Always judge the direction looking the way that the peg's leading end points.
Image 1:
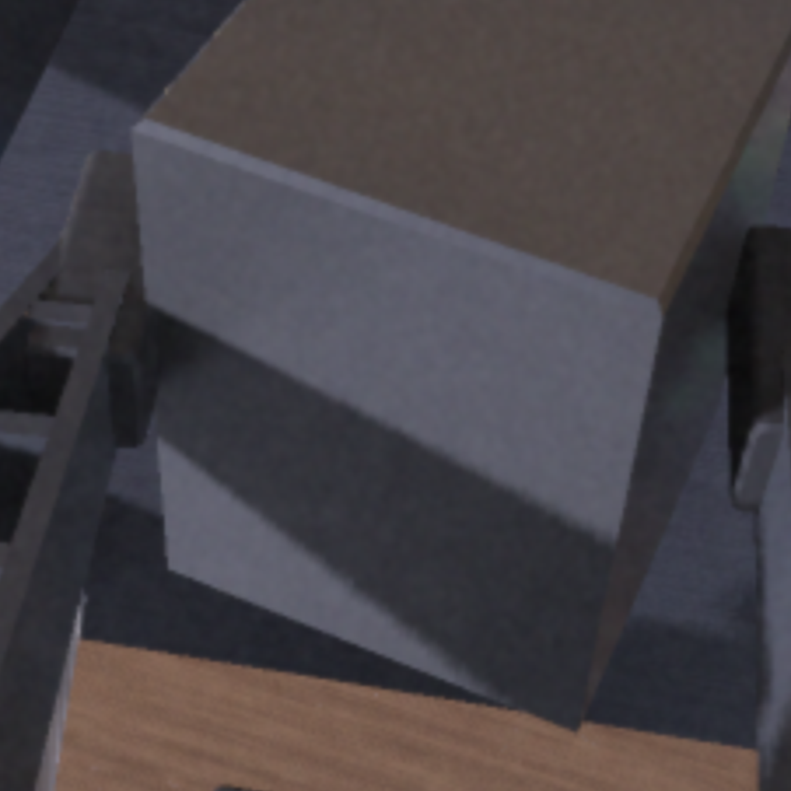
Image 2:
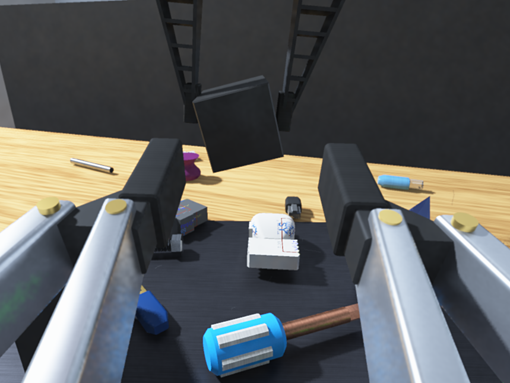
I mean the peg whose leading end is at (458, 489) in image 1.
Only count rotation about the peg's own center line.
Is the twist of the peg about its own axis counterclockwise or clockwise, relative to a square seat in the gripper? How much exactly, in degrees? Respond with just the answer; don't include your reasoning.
19° clockwise
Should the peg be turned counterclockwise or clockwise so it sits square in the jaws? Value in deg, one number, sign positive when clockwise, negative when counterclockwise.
-19
